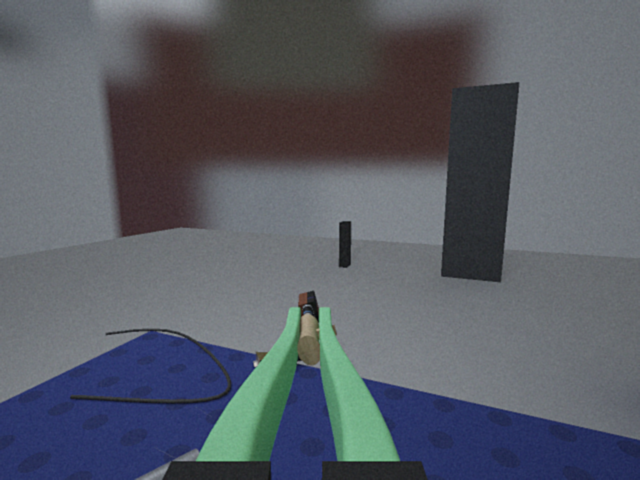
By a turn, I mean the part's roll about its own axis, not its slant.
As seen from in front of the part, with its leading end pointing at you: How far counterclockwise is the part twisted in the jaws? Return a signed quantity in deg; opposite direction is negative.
-14
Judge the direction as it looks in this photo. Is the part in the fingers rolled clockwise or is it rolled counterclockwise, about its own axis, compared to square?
Counterclockwise
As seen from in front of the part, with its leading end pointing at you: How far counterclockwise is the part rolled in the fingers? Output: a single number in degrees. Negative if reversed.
-14
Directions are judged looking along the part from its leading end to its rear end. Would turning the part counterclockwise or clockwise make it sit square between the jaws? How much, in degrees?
14 degrees counterclockwise
